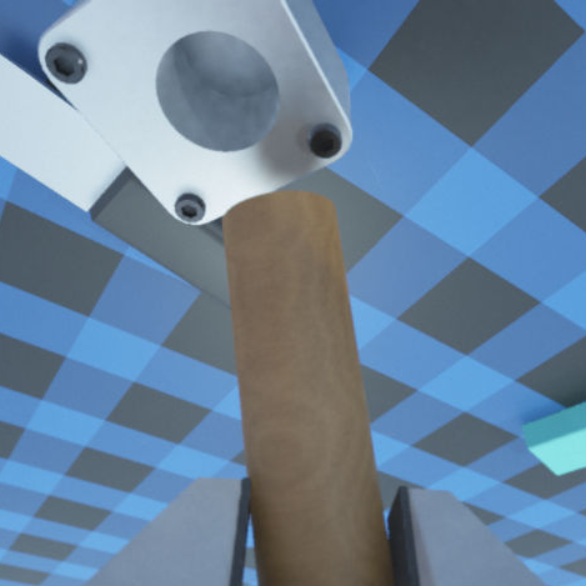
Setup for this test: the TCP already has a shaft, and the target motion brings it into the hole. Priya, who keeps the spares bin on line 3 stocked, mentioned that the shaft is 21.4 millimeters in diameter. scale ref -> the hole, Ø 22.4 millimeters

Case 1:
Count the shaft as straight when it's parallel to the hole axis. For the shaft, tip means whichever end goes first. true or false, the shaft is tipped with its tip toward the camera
true
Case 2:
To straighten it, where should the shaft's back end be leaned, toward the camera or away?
It should be leaned toward the camera.
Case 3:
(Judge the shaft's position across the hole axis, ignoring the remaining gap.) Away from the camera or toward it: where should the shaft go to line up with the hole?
Toward it
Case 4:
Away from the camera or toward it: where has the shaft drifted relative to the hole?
Away from it
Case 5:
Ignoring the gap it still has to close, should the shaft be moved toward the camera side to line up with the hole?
Yes
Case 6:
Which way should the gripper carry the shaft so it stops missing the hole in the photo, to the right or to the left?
It should carry it to the left.
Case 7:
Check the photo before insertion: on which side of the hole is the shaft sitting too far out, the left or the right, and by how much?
The right, 15.3 mm
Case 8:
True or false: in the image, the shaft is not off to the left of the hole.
True
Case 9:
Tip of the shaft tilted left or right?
Left
